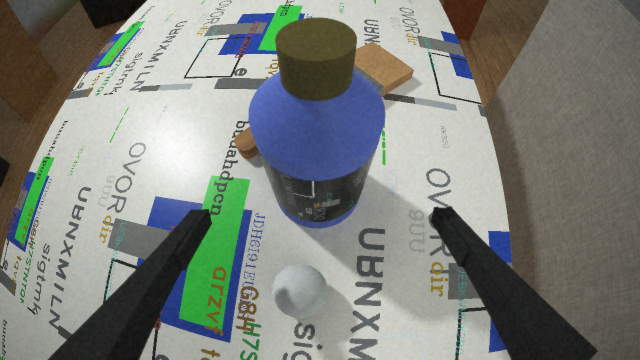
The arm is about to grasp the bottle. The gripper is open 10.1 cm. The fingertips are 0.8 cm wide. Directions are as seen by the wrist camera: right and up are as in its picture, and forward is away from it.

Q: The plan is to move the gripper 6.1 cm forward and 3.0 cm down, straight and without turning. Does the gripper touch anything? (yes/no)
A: yes
